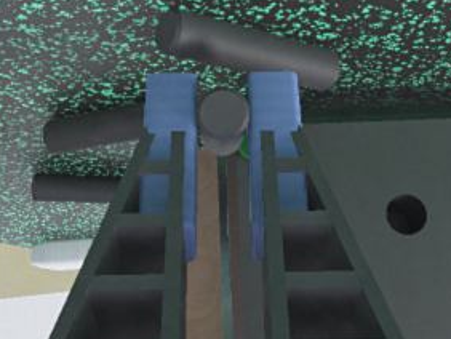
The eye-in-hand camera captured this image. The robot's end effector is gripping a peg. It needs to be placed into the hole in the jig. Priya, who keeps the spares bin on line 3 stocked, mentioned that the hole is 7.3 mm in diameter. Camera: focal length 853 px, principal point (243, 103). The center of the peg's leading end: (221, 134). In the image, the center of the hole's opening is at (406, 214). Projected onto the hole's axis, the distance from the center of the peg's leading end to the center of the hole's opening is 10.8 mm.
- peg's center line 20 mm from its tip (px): (222, 122)
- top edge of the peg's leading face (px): (222, 117)
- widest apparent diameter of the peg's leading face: 35 px
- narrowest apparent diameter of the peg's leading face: 35 px
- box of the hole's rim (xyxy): [385, 194, 427, 235]
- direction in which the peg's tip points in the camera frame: [-0.03, 0.12, 0.99]
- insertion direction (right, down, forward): [-0.02, 0.32, 0.95]
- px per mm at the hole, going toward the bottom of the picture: 5.6
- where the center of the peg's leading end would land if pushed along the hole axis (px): (222, 151)
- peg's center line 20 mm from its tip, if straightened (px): (221, 96)

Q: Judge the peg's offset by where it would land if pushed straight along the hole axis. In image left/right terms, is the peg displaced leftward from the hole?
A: Yes

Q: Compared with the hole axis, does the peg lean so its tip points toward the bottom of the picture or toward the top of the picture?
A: up

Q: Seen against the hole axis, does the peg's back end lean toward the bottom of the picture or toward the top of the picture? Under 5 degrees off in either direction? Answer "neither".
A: down

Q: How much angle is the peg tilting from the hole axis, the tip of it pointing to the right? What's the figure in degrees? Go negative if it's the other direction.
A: -1

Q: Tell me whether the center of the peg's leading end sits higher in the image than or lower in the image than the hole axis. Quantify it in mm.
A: 11.3 mm higher

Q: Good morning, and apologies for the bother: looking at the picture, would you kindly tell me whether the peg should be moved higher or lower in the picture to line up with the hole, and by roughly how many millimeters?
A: Lower, by 11.3 mm
